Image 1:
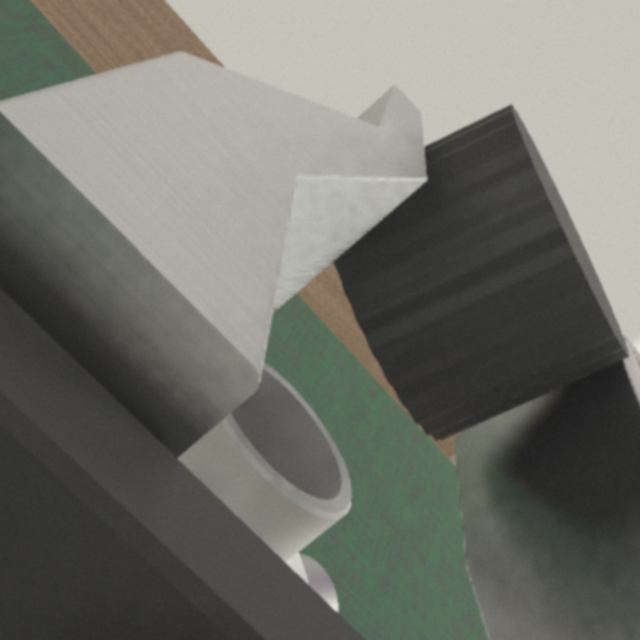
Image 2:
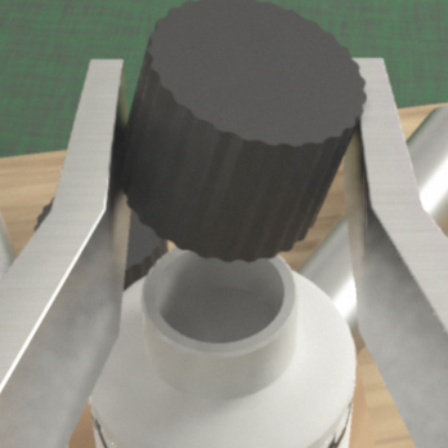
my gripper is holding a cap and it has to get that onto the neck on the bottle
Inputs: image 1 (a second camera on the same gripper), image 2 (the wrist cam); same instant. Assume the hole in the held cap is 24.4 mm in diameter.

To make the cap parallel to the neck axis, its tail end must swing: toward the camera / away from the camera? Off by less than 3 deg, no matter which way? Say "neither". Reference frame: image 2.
neither
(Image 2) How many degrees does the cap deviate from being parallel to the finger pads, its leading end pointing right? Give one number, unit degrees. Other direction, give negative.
-15
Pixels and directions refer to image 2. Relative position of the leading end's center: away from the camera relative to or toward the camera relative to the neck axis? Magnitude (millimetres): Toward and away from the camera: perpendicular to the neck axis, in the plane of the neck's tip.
Away, 7.8 mm
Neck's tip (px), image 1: [281, 426]
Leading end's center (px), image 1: [386, 316]
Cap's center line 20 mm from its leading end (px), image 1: [549, 239]
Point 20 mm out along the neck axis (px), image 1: [419, 311]
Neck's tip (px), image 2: [220, 291]
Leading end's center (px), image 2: [219, 182]
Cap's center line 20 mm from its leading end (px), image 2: [255, 80]
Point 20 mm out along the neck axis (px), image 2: [217, 195]
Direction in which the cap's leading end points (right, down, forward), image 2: [-0.28, 0.72, 0.64]
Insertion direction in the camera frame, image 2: [-0.03, 0.75, 0.66]
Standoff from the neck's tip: 14.9 mm
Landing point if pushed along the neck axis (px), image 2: [220, 252]
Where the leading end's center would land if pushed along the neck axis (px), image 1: [288, 397]
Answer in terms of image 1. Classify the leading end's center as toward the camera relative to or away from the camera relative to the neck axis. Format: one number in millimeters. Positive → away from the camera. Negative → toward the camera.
7.6
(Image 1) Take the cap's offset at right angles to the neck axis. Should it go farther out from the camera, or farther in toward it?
Farther in toward the camera, 7.6 mm.
